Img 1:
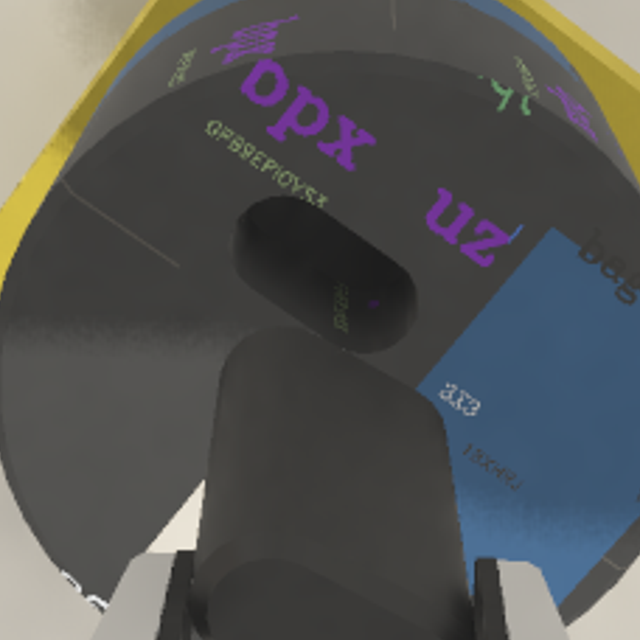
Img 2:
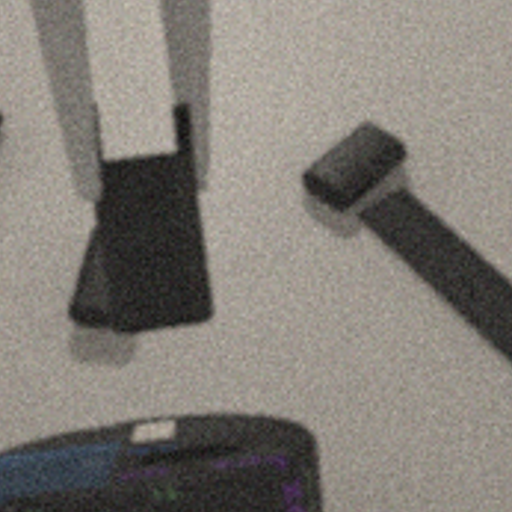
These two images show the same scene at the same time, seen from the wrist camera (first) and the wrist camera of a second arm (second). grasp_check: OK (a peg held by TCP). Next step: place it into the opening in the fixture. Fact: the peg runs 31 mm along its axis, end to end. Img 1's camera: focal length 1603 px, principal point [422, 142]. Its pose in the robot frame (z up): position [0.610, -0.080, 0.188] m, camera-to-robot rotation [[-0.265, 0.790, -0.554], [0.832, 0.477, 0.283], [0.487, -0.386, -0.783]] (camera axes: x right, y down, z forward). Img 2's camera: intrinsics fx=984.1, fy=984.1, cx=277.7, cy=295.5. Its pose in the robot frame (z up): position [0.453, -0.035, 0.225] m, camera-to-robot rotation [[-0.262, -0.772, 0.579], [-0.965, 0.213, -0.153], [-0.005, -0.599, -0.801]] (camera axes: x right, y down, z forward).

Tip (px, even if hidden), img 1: [333, 405]
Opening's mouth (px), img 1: [324, 275]
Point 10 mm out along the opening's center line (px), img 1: [321, 319]
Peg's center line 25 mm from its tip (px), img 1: [335, 588]
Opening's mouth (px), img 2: [188, 454]
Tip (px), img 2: [164, 327]
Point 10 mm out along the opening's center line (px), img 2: [183, 400]
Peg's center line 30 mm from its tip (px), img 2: [141, 163]
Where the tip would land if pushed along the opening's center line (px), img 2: [178, 454]
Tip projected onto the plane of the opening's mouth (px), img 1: [338, 290]
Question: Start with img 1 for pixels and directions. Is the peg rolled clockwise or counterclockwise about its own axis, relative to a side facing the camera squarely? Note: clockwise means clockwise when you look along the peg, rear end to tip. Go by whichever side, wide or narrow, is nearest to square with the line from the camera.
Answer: Clockwise
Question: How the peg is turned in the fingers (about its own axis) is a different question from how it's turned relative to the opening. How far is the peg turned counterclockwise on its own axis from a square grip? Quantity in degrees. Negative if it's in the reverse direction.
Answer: -30
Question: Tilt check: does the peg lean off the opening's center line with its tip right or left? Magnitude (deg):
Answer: Left, 1 deg
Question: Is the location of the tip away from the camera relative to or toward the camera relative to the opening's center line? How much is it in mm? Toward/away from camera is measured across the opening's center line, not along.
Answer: Away, 1.4 mm
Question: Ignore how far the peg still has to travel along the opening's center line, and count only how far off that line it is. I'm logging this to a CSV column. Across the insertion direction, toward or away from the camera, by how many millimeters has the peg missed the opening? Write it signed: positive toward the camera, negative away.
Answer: -1.4
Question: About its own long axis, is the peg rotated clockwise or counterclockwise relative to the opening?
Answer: Counterclockwise
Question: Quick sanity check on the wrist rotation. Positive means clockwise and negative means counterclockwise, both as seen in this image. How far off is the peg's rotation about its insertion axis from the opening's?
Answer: -5°
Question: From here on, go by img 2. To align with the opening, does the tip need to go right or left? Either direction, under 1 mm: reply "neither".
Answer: Right
